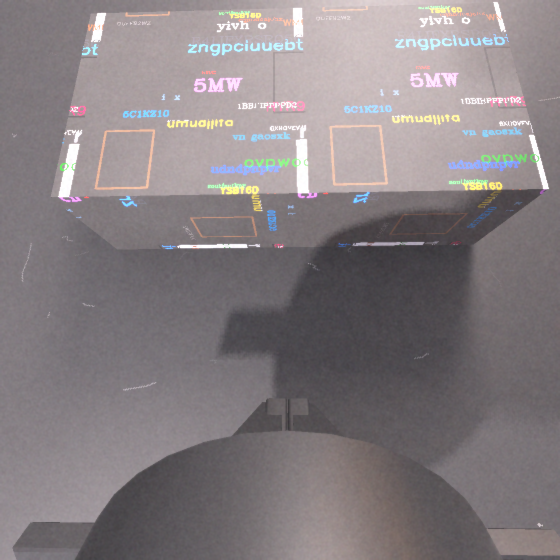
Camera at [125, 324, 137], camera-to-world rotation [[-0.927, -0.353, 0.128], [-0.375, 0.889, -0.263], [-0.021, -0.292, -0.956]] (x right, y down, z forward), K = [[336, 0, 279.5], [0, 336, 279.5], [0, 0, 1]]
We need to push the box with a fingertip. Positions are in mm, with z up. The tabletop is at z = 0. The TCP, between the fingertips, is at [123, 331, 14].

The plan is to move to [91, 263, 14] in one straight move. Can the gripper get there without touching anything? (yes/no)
yes

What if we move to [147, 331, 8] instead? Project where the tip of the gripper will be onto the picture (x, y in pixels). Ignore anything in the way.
[225, 378]

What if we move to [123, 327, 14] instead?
[291, 394]

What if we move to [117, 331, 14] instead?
[303, 413]

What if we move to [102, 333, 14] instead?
[343, 436]

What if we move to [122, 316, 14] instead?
[303, 366]
